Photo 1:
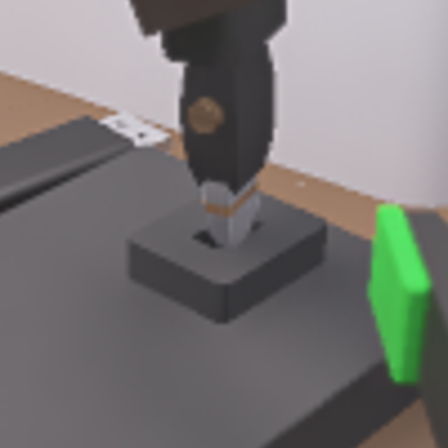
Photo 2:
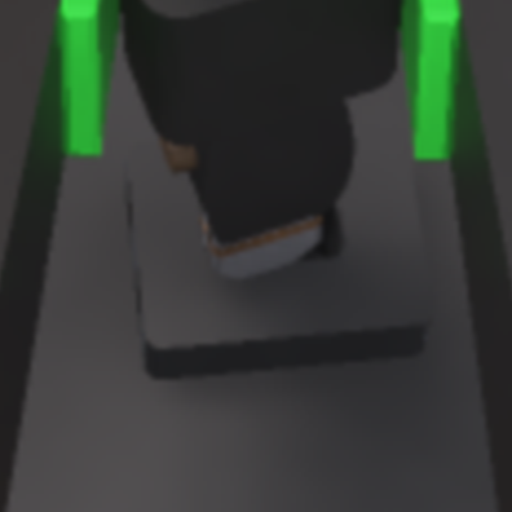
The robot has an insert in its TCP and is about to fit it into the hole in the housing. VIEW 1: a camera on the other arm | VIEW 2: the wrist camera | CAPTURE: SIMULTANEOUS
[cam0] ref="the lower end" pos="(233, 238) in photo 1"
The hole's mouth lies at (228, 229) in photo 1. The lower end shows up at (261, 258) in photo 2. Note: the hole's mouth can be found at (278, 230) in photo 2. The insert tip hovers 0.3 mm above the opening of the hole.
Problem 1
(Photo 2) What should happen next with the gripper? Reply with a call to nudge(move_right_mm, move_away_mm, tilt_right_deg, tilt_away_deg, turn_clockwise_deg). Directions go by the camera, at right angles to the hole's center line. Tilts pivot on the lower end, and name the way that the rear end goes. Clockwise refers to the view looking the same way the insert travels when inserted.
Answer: nudge(1.2, 3.0, 4, -1, 13)
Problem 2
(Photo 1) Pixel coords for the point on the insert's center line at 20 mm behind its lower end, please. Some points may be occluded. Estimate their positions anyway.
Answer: (229, 117)
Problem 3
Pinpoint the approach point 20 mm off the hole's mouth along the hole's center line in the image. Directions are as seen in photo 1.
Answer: (232, 108)
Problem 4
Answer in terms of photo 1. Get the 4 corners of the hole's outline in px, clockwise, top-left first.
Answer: (190, 236), (237, 209), (266, 222), (219, 250)
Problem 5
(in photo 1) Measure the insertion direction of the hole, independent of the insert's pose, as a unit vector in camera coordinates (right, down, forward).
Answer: [0.00, 0.83, 0.56]
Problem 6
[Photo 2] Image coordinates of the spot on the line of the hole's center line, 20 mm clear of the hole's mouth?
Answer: (296, 116)
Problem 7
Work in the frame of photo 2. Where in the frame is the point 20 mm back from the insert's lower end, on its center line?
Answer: (260, 139)
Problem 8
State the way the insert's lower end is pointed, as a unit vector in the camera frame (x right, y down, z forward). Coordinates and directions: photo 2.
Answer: [-0.01, 0.54, 0.84]
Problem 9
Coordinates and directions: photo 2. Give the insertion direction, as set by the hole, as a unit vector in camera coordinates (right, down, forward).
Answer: [-0.07, 0.52, 0.85]
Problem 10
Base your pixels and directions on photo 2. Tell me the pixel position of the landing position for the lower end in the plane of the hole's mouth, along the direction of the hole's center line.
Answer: (260, 260)
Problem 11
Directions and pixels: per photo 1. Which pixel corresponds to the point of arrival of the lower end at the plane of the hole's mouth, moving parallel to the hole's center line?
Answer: (233, 240)
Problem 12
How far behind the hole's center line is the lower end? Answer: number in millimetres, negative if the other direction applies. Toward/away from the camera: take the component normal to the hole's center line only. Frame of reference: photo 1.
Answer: -3.1
